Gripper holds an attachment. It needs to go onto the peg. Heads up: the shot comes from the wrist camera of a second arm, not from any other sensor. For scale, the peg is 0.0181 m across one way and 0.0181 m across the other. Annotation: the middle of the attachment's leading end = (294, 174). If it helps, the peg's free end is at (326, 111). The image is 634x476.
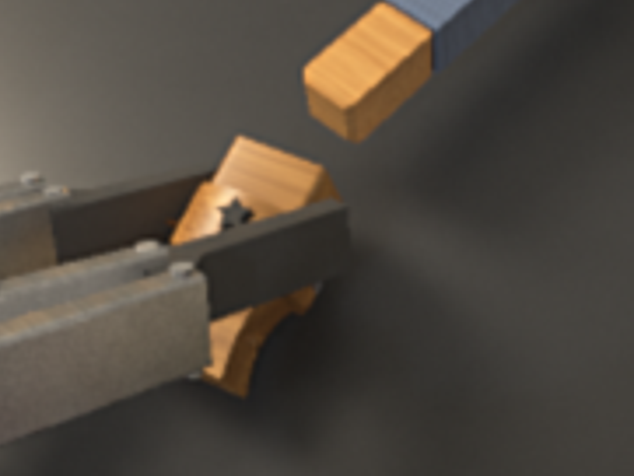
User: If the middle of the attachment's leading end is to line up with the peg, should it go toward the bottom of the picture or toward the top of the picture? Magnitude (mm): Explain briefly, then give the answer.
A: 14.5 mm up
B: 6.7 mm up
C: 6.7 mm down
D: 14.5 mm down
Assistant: Leading end at (294, 174), peg at (326, 111)
Gap along the axis ≈ 17.3 mm
Pushed straight on, it lands at (337, 134)
Its miss has a component of 24.6 px toward the bottom of the picture
Scale that way ≈ 3.68 px/mm
Offset = 24.6 / 3.68 = 6.7 mm
=> B
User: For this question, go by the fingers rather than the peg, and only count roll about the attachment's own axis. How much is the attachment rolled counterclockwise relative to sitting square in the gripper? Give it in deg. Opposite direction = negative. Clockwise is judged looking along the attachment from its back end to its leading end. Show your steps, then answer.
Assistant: Across its leading end, its midline runs from (251, 157) to (338, 190)
Square in the fingers, that would run from (261, 169) to (328, 179)
So it's rolled about 27° clockwise
=> -27
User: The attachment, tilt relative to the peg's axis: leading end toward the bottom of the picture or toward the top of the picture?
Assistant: Up
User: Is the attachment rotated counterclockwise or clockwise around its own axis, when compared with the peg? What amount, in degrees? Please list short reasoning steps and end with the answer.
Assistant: Across its leading end, its midline runs from (251, 157) to (338, 190)
Matched to the peg, that would run from (250, 157) to (338, 191)
So it's rolled about 1° counterclockwise
=> Counterclockwise, 1°
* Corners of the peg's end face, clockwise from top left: (305, 81), (343, 108), (347, 140), (310, 113)
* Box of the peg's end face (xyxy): [305, 81, 347, 140]
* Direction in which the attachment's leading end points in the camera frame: [0.42, -0.85, 0.30]
